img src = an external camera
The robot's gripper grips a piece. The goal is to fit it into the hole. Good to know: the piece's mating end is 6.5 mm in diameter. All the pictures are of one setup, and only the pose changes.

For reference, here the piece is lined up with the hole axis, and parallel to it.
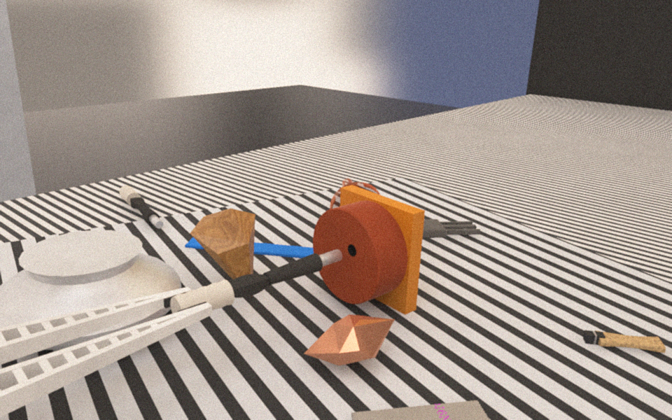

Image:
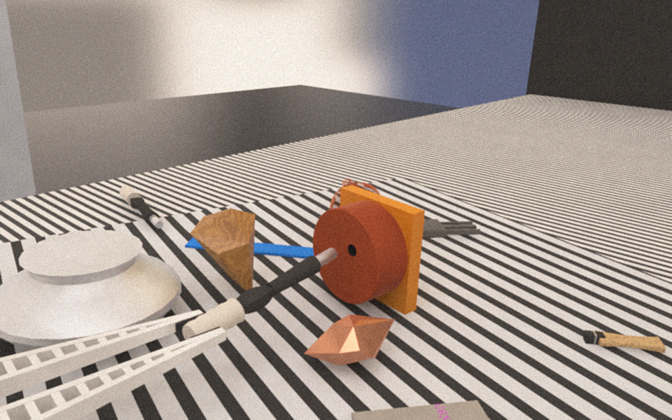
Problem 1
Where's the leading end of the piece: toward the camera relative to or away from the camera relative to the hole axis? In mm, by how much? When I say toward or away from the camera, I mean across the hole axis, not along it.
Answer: 2.9 mm away
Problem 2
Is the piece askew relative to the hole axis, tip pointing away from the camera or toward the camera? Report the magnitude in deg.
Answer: 4.9 degrees away
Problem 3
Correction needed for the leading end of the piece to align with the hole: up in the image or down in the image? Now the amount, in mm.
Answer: 2.0 mm down
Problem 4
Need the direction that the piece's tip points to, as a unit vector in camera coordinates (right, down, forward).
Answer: [0.64, -0.33, 0.70]

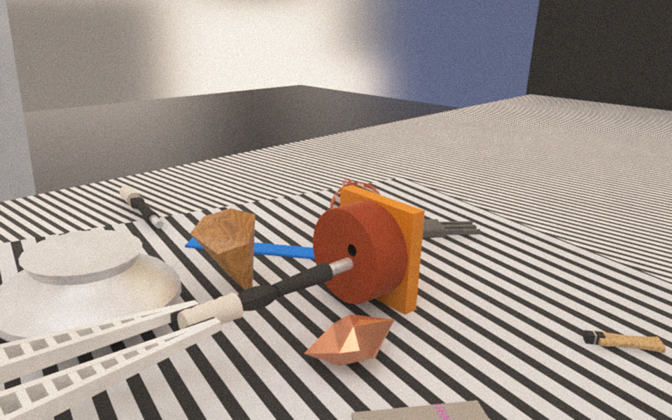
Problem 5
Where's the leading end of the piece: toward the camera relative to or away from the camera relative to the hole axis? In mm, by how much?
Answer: 8.6 mm toward
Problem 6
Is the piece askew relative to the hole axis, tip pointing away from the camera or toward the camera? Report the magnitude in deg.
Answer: 1.0 degrees toward
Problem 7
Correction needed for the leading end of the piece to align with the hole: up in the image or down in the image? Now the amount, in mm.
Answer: 6.2 mm up
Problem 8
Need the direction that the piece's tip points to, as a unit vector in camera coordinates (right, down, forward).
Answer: [0.76, -0.22, 0.62]

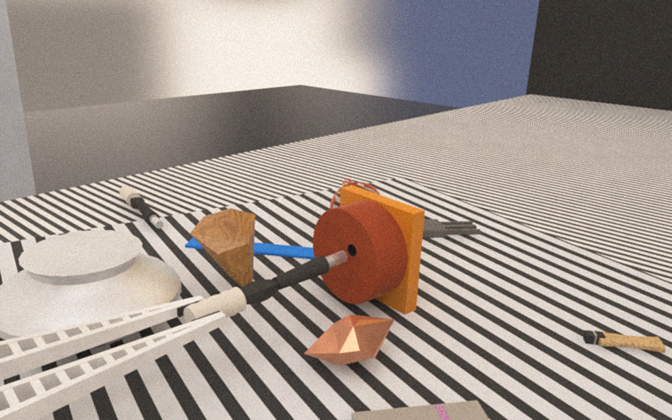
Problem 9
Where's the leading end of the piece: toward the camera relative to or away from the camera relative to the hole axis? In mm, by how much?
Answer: 0.9 mm away
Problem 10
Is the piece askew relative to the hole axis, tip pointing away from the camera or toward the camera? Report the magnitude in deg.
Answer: 1.6 degrees away
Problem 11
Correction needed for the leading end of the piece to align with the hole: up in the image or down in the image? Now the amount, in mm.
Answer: 1.5 mm up
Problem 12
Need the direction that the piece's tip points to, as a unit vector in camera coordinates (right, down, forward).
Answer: [0.72, -0.24, 0.66]

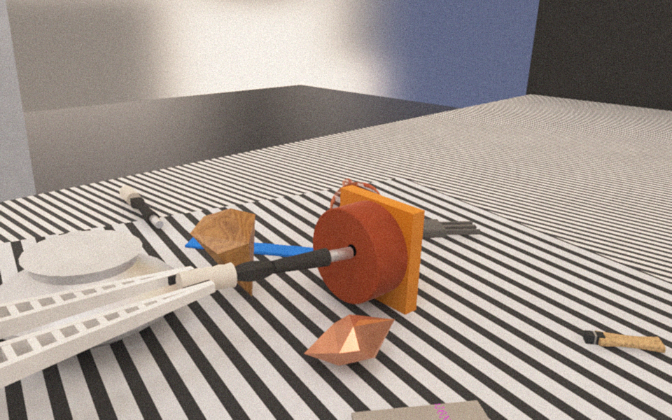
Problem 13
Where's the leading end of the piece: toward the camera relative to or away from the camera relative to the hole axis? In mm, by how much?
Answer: 2.0 mm toward
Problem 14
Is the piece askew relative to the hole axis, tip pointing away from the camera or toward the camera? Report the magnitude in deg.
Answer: 6.0 degrees toward
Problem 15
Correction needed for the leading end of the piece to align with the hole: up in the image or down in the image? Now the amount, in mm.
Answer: 0.8 mm up
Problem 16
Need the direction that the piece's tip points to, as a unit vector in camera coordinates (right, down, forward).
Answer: [0.84, -0.12, 0.53]

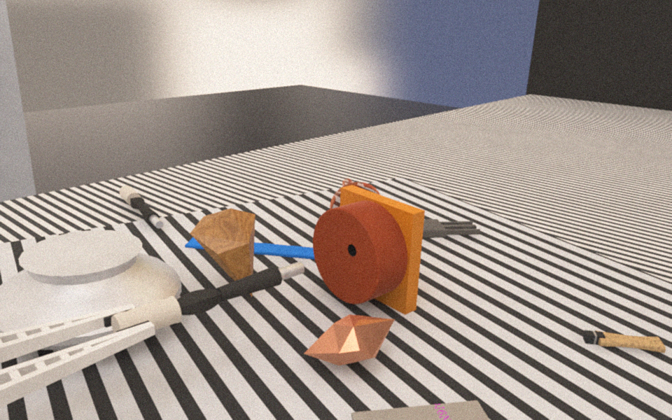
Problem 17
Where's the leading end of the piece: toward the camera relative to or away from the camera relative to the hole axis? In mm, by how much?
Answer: 0.0 mm
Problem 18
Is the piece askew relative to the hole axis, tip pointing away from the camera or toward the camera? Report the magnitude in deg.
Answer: 0.1 degrees toward
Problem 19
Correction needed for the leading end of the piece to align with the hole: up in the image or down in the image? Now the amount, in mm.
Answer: 0.0 mm
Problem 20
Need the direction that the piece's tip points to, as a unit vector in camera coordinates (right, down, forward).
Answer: [0.75, -0.20, 0.63]

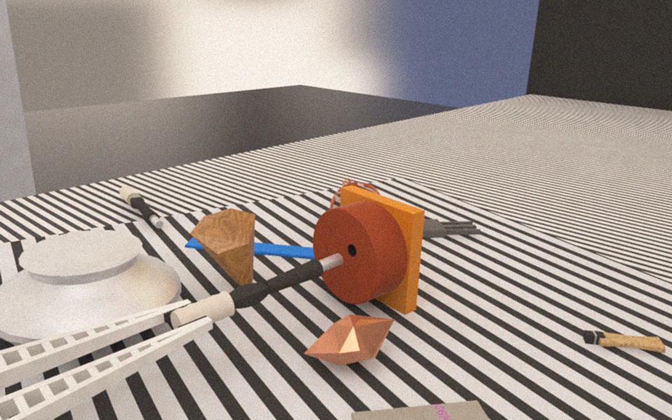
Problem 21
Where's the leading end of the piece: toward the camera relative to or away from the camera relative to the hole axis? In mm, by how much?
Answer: 1.6 mm toward
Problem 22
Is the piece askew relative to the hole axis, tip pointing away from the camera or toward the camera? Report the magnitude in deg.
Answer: 1.4 degrees toward
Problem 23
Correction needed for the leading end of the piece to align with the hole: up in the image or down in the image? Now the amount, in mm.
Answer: 2.2 mm up
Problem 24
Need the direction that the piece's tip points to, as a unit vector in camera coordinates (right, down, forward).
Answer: [0.75, -0.24, 0.61]
